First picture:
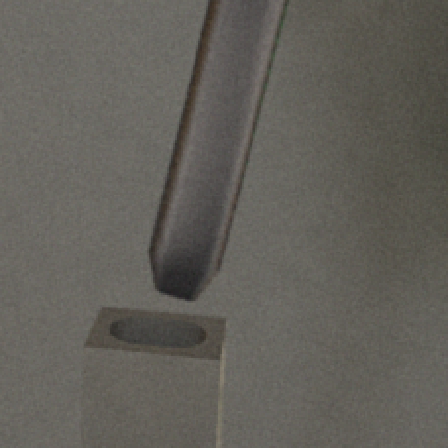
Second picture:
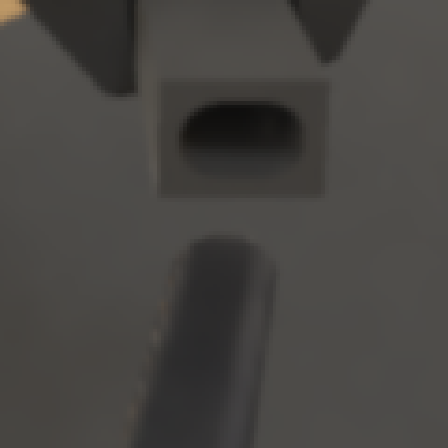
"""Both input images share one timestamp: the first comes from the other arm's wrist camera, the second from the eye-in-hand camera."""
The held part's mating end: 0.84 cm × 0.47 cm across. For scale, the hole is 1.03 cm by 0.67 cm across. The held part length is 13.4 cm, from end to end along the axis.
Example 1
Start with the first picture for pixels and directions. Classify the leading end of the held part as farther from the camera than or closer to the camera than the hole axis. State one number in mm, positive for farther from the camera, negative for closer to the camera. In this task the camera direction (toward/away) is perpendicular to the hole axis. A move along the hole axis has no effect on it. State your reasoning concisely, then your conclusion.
The first picture: leading end at x=176, y=292, hole at x=157, y=331
The second picture: leading end at x=229, y=249, hole at x=242, y=140
Let g be the gap along the axis, d the offset away from the first picture's camera, and s the offset to the right in the first picture
s ≈ 1.8 mm
In the first picture it looks 4.3 mm out along the axis: 0.91 g + 0.41 d = 4.3
In the second picture it looks 8.3 mm out along the axis: 0.36 g + 0.91 d - 0.2 s = 8.3
Solving: g = 0.5 mm, d = 9.3 mm
Answer: 9.3
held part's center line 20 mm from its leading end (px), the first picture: x=217, y=125
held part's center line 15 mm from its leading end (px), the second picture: x=210, y=335
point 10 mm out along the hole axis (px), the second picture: x=256, y=186
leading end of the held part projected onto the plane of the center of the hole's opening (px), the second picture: x=228, y=246
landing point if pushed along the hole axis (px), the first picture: x=175, y=297
